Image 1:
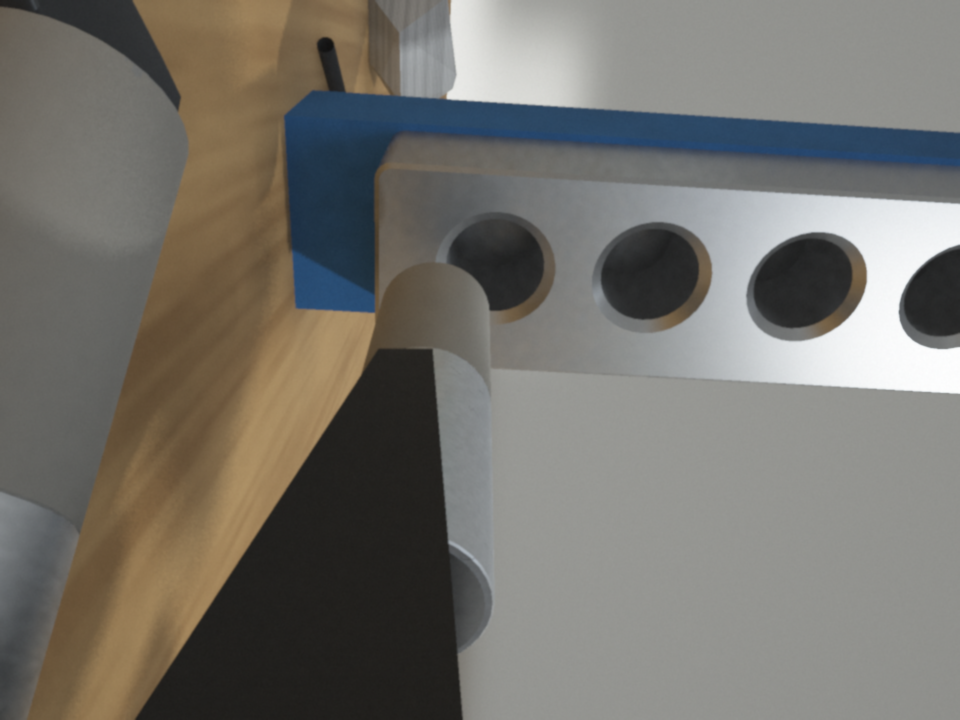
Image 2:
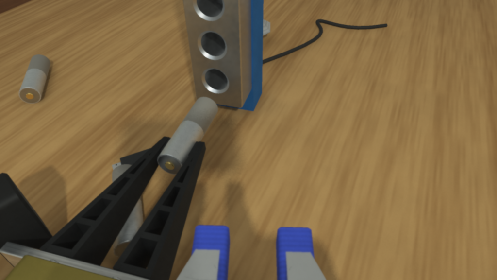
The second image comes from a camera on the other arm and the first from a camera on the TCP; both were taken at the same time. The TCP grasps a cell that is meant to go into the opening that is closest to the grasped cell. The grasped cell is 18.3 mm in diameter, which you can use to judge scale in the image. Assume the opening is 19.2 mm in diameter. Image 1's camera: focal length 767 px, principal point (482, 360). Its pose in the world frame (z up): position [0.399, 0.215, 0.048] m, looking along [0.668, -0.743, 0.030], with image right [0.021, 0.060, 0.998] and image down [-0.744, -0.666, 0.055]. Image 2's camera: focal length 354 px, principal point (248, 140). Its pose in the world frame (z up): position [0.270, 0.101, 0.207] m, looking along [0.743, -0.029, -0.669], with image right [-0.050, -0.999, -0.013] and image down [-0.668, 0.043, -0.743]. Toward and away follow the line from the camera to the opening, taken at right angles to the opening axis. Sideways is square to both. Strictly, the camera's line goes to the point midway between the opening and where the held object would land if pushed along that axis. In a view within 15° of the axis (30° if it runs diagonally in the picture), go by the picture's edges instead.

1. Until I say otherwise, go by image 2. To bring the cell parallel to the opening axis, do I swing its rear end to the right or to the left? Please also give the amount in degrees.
0°

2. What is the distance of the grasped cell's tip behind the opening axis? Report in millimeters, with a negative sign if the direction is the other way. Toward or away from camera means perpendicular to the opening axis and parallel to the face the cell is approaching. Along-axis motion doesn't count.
9

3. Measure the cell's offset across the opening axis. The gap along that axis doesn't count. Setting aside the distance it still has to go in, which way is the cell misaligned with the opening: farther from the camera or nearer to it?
Farther

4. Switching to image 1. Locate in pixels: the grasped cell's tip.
(435, 312)

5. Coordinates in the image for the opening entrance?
(495, 270)

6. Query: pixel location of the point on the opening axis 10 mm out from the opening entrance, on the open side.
(495, 291)

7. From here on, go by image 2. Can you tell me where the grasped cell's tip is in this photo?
(207, 106)

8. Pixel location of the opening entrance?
(215, 81)

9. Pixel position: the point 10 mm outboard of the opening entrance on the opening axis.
(210, 87)

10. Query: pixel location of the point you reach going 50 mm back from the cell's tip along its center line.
(179, 149)

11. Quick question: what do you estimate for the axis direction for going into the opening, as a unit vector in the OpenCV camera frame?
[0.28, -0.64, 0.71]

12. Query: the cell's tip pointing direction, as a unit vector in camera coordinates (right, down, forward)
[0.28, -0.64, 0.71]

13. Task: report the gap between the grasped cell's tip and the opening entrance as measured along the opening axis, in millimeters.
20 mm

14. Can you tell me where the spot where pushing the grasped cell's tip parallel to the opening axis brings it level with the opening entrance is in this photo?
(216, 92)

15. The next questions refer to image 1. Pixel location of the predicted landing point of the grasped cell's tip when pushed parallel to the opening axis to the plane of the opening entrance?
(441, 267)
